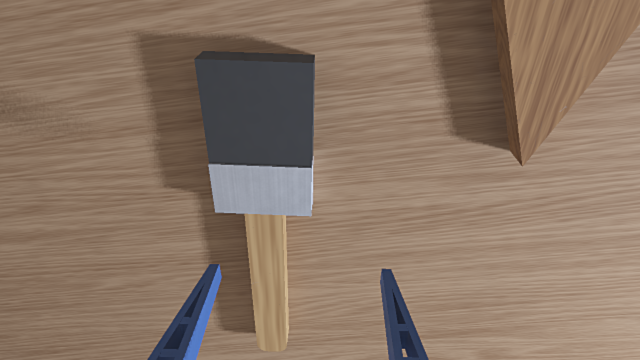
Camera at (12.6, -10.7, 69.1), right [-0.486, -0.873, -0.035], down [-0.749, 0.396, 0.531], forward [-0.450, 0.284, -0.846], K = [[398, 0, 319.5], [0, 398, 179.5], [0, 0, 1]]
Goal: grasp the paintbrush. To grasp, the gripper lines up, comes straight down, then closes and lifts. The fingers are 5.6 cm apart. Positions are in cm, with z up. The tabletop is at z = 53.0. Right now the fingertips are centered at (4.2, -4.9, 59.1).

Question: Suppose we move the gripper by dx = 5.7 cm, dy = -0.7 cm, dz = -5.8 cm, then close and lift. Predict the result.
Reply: It's held firmly, and lifts cleanly.
